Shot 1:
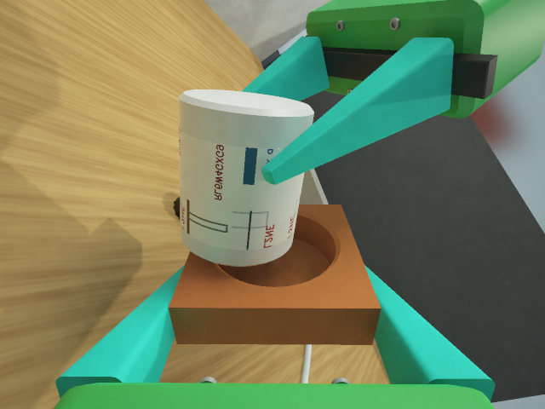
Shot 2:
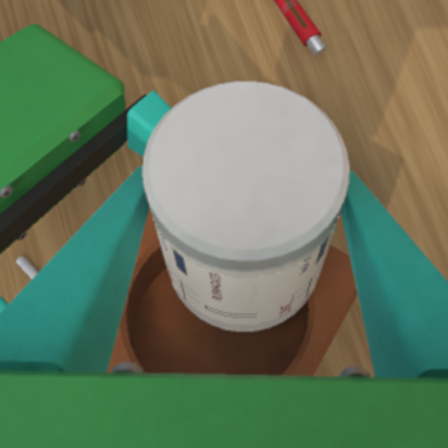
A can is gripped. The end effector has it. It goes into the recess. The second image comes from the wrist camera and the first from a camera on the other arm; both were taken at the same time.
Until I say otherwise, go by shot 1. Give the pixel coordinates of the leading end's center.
[237, 235]

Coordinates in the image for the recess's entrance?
[274, 239]

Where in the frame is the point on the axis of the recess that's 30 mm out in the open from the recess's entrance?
[274, 188]

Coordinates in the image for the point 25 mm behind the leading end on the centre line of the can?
[241, 190]

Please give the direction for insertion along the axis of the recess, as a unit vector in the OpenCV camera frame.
[0.00, 0.87, 0.49]

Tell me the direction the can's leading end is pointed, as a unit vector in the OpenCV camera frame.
[-0.11, 0.90, 0.42]

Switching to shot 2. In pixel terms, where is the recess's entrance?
[218, 300]

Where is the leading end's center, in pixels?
[244, 252]

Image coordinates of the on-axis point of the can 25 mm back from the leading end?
[245, 223]

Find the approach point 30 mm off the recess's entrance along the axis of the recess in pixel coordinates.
[216, 257]

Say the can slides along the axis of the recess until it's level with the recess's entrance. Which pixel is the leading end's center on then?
[244, 257]

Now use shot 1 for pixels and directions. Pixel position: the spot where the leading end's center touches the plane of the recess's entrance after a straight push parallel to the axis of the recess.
[238, 241]

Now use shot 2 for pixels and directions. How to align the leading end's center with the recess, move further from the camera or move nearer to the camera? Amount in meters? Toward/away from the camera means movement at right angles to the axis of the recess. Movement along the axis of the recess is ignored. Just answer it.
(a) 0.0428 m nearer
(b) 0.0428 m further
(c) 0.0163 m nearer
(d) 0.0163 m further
c

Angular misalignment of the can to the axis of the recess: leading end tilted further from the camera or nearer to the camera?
further

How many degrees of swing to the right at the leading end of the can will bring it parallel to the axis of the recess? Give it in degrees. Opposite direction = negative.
0
